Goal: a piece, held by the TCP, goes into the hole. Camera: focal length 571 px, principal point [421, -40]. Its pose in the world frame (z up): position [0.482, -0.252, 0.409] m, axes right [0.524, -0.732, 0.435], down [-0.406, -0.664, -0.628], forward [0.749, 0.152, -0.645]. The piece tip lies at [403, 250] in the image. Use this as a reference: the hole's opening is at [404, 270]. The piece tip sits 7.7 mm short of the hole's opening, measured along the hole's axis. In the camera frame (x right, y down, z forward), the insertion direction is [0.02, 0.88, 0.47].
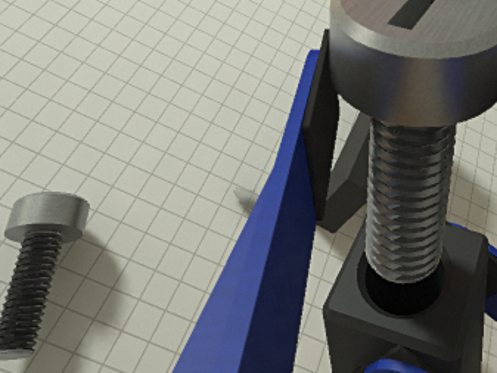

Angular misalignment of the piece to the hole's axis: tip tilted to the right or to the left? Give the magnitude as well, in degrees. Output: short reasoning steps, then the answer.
Tip at [403, 250]
50 mm back along its center line: [416, 91]
If it were straight, that would be at [396, 101]
The difference has a component of 20.3 px to the right
At about 4.57 px/mm, that's 20.3 / 4.57 = 4.4 mm
Its back end leans asin(4.4 / 50) = 5° that way, so its tip points to the left
Answer: 5° left
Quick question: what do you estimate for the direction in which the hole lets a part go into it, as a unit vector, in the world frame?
[0.00, -0.53, -0.85]
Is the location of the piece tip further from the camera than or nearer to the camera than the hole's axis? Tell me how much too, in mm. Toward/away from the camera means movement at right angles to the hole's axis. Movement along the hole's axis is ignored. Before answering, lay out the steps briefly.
Tip at [403, 250], hole at [404, 270]
Gap along the axis ≈ 7.7 mm
Pushed straight in, it lands at [404, 269]
Its miss has a component of 1.1 px further from the camera
Scale that way ≈ 3.59 px/mm
Offset = 1.1 / 3.59 = 0.3 mm
Answer: 0.3 mm further
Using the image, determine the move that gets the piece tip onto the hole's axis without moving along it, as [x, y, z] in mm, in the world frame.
[-0.3, -0.1, 0.1]
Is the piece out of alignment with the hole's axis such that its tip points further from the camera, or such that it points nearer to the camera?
Nearer
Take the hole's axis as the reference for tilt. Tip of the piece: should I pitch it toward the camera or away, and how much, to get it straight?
Away, 3°
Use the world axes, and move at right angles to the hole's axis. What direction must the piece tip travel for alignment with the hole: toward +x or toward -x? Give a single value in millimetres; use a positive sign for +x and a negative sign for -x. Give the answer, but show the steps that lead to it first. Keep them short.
Move to the right ≈ 0.0 mm, along [0.58, -0.69, 0.43]
Move further from the camera ≈ -0.3 mm, along [0.81, 0.50, -0.31]
x: 0.0 × 0.58 + -0.3 × 0.81 = -0.2 mm
Answer: -0.2
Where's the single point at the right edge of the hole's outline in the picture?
[444, 267]
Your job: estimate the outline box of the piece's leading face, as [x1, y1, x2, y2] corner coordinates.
[368, 221, 438, 282]
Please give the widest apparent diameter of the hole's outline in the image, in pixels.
81
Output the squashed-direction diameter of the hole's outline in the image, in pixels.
76
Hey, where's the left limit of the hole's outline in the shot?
[364, 273]
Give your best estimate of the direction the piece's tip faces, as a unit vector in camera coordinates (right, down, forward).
[-0.07, 0.91, 0.41]
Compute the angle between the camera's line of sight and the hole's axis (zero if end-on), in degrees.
34
